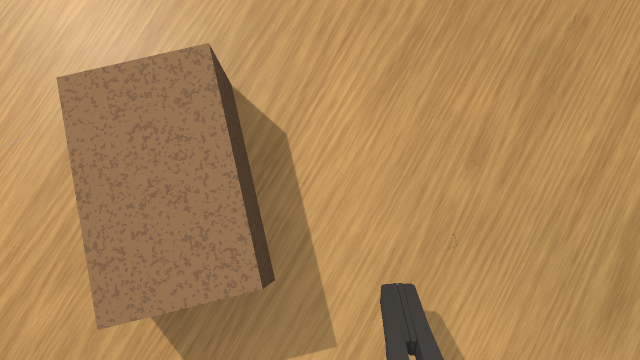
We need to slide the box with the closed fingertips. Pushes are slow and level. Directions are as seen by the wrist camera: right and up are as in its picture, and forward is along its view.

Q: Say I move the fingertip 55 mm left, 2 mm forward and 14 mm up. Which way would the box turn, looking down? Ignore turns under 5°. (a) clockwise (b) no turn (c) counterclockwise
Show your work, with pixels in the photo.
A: The push goes from [396, 290] to [227, 244].
In the photo, it goes mostly left.
The center of mass is at [175, 187].
The push's line passes below the center of mass.
Pushing left, below the center of mass, turns it clockwise.
Answer: a
